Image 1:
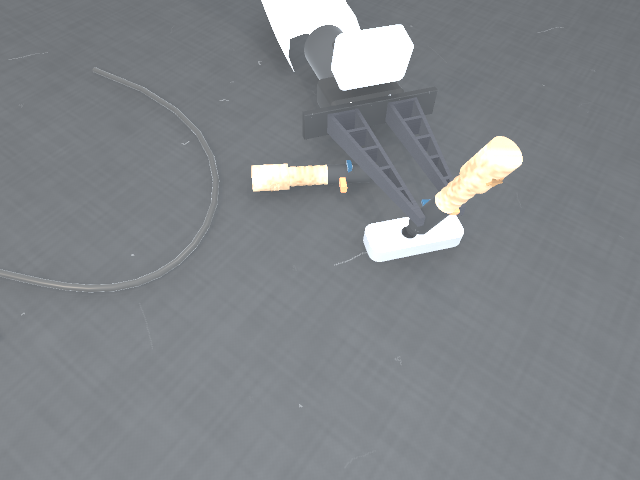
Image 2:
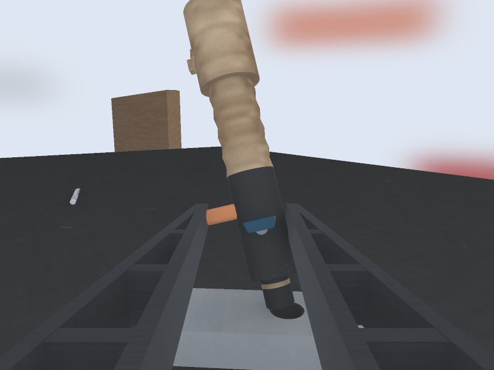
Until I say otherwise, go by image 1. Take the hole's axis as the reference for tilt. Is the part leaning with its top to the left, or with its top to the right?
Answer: Top to the right
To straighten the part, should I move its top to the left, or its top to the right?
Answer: Top to the left
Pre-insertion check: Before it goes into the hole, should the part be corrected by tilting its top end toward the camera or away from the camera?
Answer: Its top end should be tilted 4.9° away from the camera.
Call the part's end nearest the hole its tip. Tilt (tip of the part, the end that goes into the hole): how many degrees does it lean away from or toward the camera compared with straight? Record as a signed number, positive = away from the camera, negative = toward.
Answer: 4.9°
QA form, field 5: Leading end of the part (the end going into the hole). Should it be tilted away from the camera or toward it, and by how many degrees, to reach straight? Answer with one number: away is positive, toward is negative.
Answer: -4.9°
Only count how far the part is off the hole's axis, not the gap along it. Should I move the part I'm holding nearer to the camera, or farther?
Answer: I should move it nearer.
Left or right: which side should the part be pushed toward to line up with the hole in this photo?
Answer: left
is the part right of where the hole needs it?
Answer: yes
